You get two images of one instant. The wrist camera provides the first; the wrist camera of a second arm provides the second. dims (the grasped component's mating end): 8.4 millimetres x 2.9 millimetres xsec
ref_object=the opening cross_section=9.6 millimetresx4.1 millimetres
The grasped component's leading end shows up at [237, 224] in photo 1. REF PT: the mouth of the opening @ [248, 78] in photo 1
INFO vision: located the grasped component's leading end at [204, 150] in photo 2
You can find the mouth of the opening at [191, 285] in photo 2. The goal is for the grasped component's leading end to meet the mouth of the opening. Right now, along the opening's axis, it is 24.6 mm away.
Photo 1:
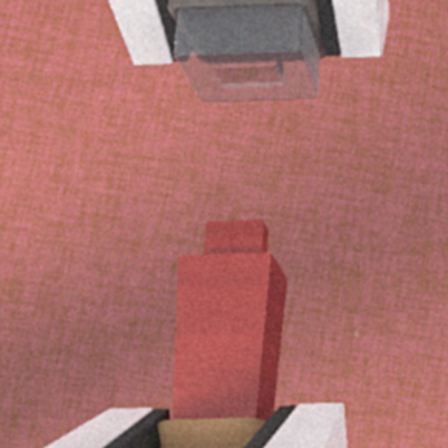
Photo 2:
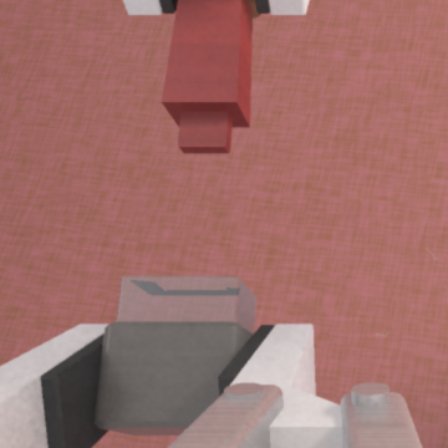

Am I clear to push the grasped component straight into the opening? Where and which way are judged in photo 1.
Yes. It's lined up and straight, so slide it straight in.
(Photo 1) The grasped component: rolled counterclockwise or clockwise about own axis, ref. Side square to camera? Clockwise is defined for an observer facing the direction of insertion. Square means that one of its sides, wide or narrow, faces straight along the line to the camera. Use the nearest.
Counterclockwise
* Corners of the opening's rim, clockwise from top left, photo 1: [213, 71], [275, 69], [282, 84], [221, 86]
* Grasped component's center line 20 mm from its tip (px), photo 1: [228, 354]
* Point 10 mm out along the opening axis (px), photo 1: [244, 135]
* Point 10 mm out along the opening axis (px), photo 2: [197, 229]
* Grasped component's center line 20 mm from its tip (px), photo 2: [213, 49]
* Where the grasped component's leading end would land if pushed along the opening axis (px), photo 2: [191, 285]
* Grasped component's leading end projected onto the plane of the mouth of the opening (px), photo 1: [248, 78]
